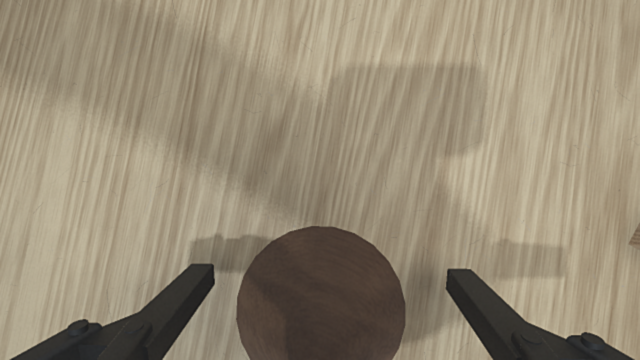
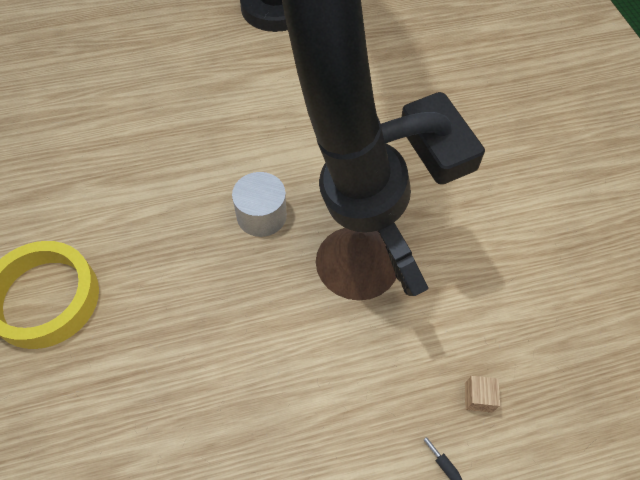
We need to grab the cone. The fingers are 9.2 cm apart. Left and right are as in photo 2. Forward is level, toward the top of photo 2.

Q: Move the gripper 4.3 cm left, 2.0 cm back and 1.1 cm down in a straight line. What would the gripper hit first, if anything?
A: Nothing
